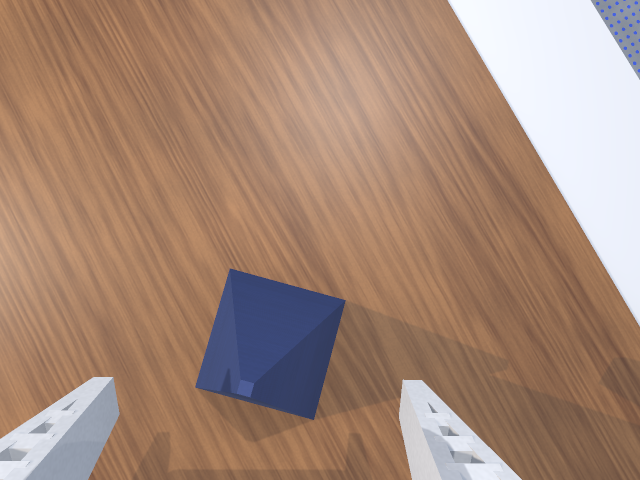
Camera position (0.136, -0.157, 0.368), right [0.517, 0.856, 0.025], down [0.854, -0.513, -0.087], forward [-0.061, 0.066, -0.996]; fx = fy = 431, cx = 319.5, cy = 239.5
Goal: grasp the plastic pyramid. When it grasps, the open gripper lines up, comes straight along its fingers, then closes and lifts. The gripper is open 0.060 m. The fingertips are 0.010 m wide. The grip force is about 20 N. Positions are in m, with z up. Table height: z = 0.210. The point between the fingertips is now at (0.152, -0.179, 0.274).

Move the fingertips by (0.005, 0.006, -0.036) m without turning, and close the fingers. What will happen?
It's held firmly, and lifts cleanly.

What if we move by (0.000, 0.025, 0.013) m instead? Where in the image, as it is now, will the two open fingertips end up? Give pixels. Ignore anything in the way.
(206, 341) and (529, 345)

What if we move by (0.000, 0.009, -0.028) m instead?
(189, 351) and (405, 354)
